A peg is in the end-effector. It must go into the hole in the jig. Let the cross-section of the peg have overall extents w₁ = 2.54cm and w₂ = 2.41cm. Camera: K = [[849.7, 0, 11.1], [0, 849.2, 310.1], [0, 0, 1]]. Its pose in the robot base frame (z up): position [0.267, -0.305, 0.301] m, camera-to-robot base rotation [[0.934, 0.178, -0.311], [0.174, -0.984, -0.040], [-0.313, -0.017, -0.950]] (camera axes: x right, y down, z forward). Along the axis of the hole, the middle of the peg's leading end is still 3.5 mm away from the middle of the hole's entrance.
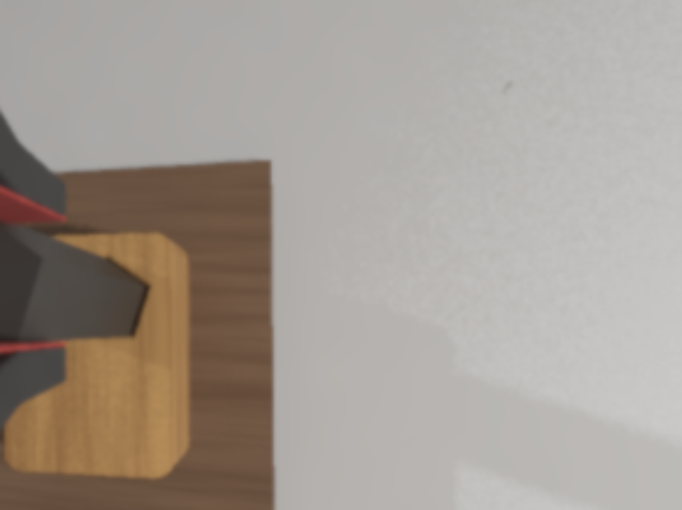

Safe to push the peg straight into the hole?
Yes. It's lined up and straight, so slide it straight in.
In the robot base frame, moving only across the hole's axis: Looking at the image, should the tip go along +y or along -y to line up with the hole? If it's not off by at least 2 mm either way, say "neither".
neither
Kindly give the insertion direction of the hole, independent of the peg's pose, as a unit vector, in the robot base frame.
[0.00, 0.00, -1.00]
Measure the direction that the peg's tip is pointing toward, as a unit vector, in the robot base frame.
[0.00, 0.00, -1.00]
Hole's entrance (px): [105, 300]
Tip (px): [102, 300]
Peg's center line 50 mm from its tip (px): [59, 294]
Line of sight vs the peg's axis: 12°
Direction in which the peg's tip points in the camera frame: [0.31, 0.02, 0.95]
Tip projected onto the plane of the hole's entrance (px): [105, 301]
